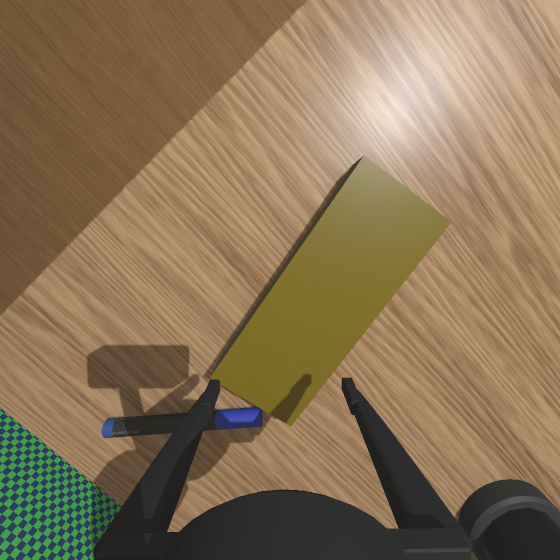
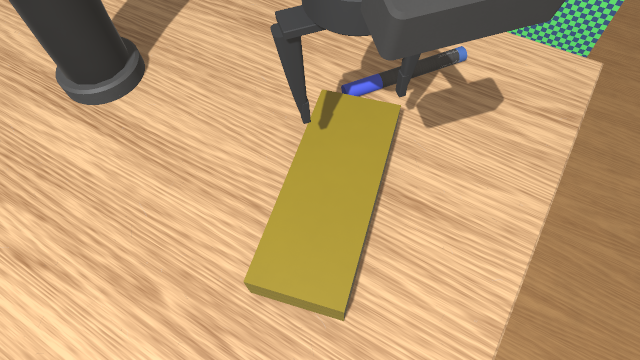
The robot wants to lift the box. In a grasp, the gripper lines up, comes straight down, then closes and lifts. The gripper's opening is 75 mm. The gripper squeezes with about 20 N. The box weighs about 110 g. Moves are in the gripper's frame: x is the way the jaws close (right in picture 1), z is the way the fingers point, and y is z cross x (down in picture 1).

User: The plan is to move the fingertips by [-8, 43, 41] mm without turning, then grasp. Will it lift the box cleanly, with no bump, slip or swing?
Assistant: No
